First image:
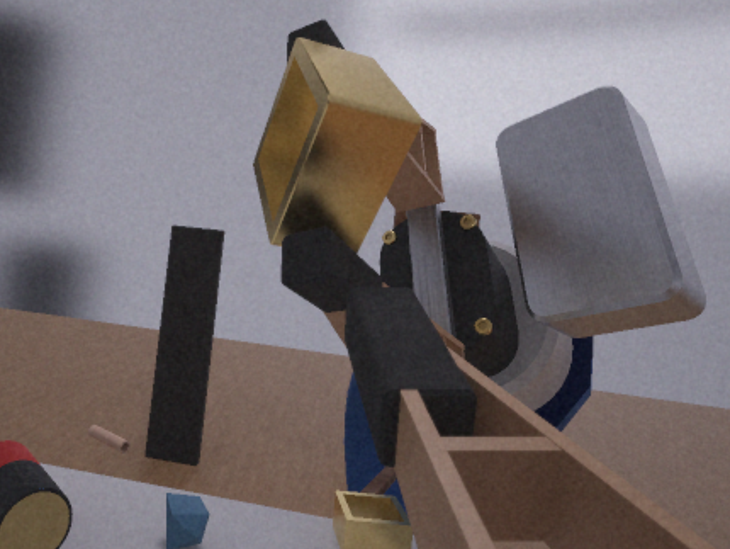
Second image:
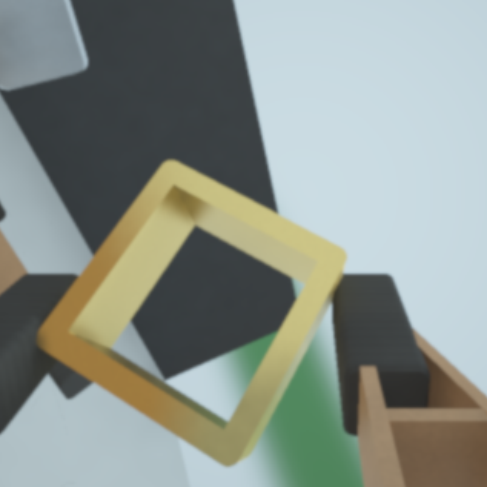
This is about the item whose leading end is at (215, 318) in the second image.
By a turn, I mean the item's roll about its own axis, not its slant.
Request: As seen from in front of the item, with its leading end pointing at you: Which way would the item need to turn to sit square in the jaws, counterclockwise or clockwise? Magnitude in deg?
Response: Clockwise, 29°
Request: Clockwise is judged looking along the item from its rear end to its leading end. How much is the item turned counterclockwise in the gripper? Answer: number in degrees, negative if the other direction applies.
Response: -29
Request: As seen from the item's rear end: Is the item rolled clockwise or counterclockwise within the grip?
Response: Clockwise
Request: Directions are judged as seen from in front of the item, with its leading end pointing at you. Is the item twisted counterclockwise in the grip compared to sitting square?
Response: Yes
